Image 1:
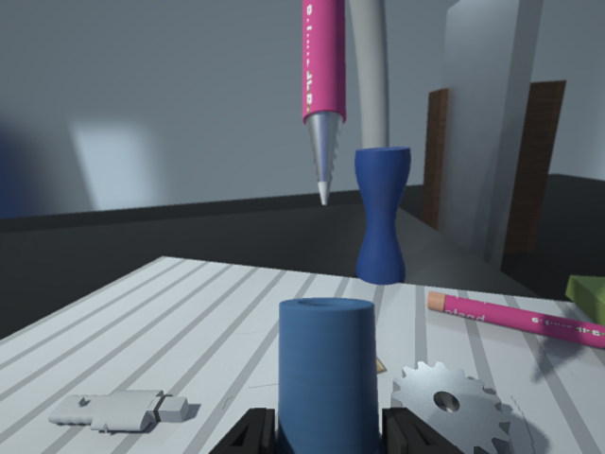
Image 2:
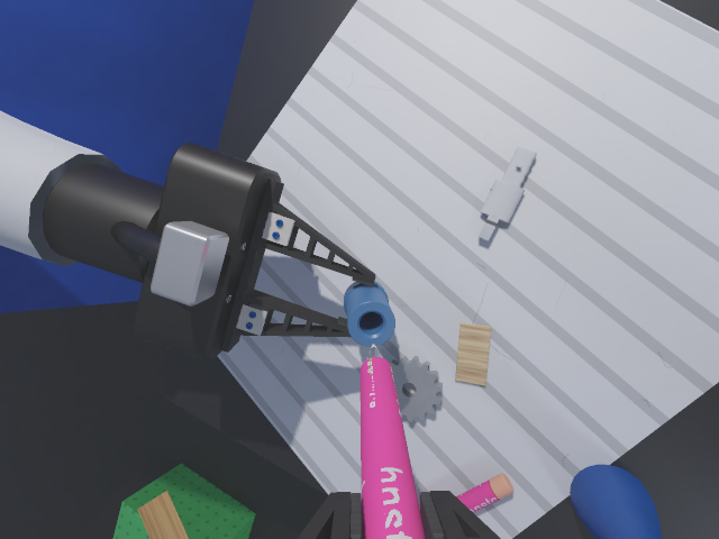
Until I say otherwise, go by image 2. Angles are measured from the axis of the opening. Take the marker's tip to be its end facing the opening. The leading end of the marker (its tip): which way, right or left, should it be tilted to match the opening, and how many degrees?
Left, 3.2°
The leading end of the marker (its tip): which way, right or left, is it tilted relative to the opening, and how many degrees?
Right, 3.2°
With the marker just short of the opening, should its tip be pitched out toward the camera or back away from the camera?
Out toward the camera
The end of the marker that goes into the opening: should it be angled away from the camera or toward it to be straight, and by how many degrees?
Toward the camera, 1.6°
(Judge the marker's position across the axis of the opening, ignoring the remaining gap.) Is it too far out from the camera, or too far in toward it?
Too far in toward the camera, 1 mm.
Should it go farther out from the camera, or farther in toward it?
Farther out from the camera, 1 mm.
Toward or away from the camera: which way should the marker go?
Away from the camera
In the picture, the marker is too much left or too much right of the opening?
Too much left
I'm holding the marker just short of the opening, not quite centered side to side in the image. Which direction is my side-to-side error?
Leftward.
